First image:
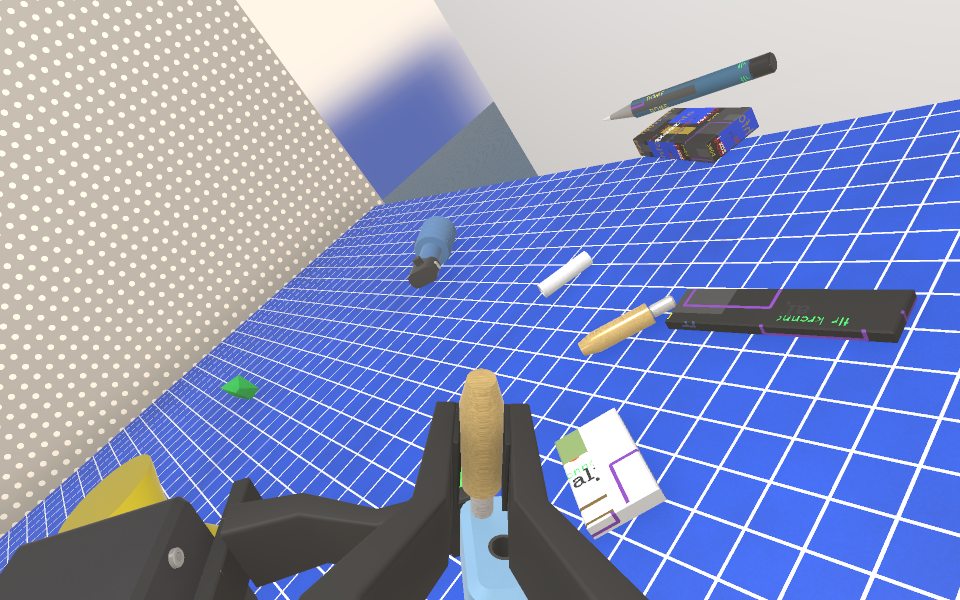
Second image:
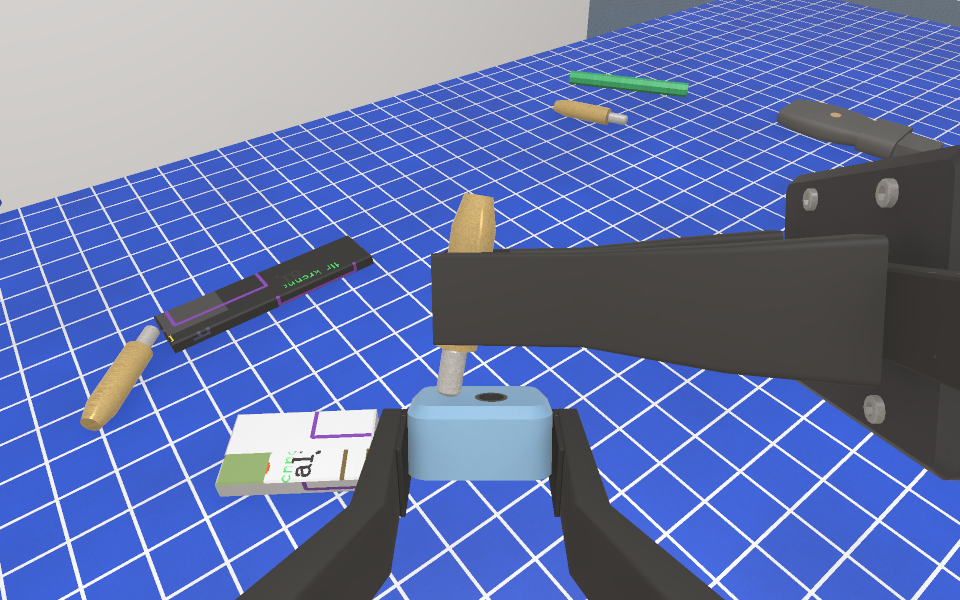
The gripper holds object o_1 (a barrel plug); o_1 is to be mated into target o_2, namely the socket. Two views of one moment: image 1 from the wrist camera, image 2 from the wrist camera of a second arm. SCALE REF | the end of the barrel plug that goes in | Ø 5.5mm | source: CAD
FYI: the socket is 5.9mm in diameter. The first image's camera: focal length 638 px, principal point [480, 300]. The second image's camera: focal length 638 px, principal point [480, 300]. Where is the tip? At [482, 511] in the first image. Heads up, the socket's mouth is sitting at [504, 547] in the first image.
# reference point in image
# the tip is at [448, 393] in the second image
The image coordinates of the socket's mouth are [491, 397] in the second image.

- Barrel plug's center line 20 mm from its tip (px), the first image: [481, 456]
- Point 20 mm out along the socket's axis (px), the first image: [507, 481]
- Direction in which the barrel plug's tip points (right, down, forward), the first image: [0.00, 0.81, 0.58]
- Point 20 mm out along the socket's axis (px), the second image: [491, 310]
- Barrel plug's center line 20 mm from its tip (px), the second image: [461, 306]
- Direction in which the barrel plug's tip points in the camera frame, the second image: [-0.16, 0.97, 0.16]
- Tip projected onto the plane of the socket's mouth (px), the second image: [448, 402]
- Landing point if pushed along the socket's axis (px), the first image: [481, 517]
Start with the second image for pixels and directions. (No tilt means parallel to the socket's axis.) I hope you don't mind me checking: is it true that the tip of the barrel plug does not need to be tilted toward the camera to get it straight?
No
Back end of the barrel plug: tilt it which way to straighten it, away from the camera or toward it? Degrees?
Away from the camera, 3°
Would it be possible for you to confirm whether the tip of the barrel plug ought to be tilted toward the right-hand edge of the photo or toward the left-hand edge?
It ought to be tilted toward the right-hand edge.
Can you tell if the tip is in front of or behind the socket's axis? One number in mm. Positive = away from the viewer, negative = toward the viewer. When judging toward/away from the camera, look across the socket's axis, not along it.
-4.0
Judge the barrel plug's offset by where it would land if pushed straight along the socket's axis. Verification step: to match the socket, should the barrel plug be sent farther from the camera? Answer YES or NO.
YES
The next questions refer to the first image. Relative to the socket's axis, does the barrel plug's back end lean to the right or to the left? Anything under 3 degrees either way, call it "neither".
neither
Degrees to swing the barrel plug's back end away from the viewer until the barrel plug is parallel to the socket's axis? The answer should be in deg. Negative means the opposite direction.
+9
